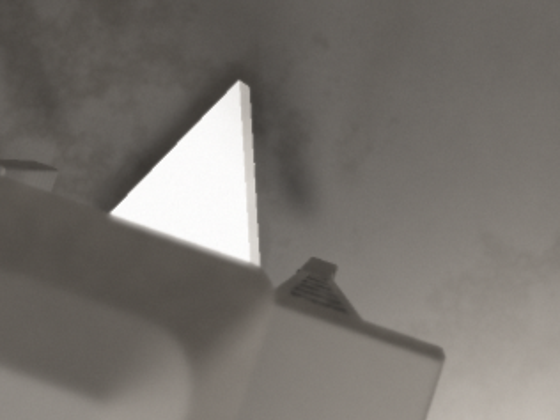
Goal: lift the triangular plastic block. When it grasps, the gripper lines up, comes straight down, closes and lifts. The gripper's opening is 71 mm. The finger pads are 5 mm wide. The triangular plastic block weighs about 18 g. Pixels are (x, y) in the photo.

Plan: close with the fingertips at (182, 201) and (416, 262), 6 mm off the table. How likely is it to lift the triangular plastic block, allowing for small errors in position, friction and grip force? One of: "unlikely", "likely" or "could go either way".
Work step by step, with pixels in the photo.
Way in: a finger hits the triangular plastic block at (175, 190).
Answer: unlikely
